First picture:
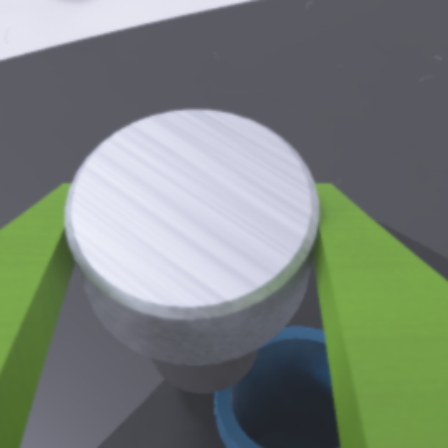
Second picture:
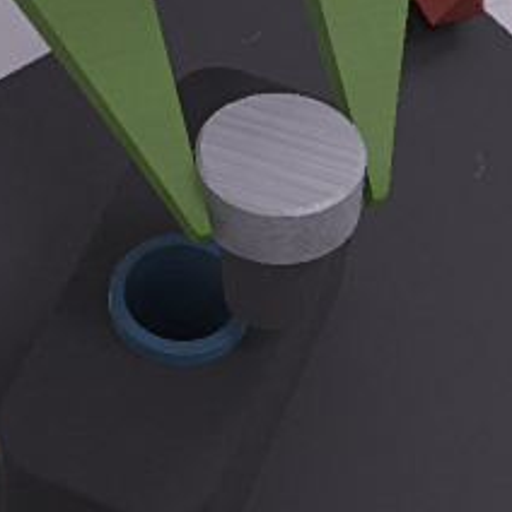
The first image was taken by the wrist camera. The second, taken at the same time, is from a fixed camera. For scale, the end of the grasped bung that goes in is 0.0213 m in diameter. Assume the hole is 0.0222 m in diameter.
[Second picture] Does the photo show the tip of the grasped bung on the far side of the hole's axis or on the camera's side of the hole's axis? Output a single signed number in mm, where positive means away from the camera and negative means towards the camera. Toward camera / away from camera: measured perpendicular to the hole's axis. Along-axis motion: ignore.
-0.8

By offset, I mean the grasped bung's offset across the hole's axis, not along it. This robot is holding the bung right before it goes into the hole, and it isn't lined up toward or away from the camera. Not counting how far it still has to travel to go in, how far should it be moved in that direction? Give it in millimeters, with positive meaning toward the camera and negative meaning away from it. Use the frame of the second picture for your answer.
-0.8 mm

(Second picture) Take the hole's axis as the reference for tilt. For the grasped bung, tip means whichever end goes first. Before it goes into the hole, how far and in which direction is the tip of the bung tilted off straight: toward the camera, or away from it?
7° toward the camera

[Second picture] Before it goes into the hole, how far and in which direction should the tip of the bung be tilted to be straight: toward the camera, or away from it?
7° away from the camera

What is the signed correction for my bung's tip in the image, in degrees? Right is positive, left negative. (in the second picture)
-3°
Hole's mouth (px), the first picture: [299, 395]
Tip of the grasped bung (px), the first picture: [203, 342]
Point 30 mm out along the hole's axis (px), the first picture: [314, 288]
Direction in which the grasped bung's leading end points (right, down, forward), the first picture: [0.00, 0.61, 0.80]
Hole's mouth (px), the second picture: [180, 292]
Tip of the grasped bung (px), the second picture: [271, 292]
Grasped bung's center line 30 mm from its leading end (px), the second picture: [277, 186]
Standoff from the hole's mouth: 5.1 mm
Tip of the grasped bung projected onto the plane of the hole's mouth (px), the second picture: [269, 307]
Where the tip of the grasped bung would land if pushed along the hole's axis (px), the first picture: [204, 358]
